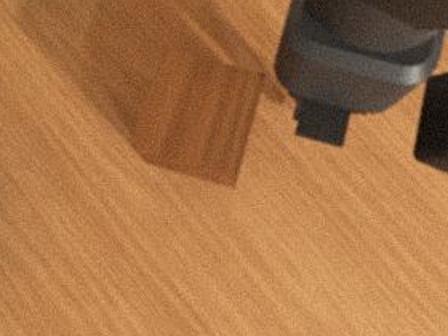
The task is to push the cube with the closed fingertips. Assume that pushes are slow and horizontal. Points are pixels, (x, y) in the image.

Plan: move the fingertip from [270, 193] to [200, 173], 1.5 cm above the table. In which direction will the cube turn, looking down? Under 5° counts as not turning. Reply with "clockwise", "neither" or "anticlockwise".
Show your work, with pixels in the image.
In the image, it goes mostly left.
The center of mass is at [201, 122]. Projected to the push's height, it's at [202, 128].
The push's line passes below the center of mass.
Pushing left, below the center of mass, turns it clockwise.
Answer: clockwise
